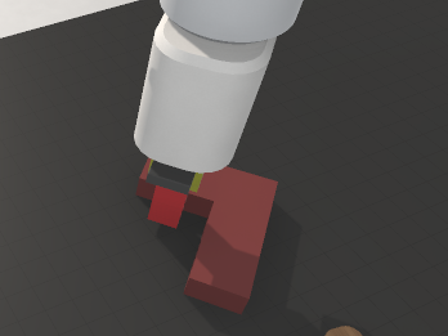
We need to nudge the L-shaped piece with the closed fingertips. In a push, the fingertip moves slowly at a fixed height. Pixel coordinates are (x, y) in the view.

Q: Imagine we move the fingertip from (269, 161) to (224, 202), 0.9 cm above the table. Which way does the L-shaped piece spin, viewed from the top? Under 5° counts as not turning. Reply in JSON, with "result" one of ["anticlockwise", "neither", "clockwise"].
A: {"result": "neither"}
